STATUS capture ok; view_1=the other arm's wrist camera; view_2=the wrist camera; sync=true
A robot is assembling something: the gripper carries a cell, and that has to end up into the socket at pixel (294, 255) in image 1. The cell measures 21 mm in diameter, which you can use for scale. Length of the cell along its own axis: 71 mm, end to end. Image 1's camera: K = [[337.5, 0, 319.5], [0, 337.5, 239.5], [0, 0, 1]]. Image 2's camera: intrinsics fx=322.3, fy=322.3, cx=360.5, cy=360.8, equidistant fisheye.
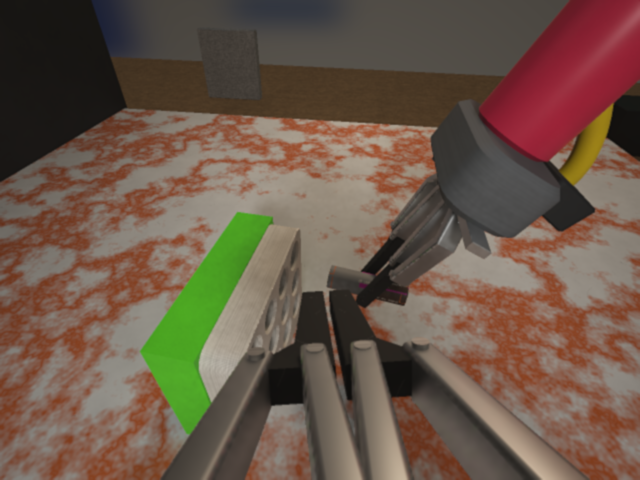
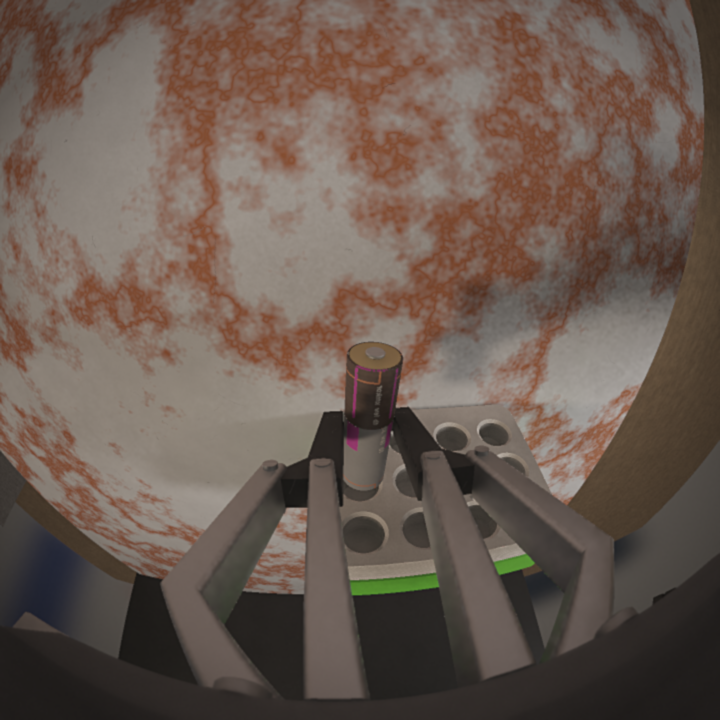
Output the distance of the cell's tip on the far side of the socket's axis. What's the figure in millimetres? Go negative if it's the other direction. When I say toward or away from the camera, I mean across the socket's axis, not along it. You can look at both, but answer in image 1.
12.7

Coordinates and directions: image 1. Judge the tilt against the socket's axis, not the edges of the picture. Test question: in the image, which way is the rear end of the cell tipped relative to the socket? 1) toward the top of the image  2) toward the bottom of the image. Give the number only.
2

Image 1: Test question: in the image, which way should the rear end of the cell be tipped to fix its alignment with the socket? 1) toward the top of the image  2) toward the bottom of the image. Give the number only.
1
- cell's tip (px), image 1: [329, 276]
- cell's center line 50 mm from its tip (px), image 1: [383, 289]
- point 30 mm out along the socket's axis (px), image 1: [327, 260]
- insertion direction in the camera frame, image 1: [-0.98, -0.14, 0.14]
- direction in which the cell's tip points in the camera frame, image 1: [-0.97, -0.21, 0.15]
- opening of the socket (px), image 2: [363, 532]
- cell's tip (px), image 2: [362, 474]
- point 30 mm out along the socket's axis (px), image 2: [364, 507]
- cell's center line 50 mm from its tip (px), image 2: [371, 397]
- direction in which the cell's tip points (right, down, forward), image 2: [-0.06, 0.85, 0.53]
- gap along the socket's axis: 32.0 mm
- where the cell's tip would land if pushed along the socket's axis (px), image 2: [361, 504]
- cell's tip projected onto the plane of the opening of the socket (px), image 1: [295, 270]
